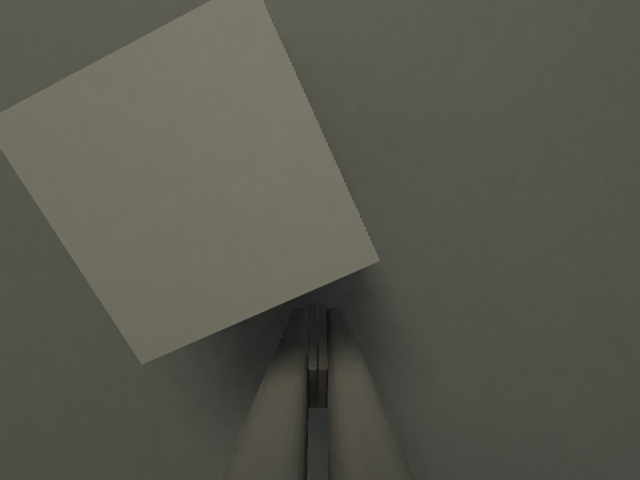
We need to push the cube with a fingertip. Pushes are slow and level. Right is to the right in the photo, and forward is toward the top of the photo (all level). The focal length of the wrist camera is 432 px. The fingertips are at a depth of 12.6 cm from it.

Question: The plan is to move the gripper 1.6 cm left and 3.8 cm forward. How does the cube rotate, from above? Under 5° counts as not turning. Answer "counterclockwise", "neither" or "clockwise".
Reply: neither
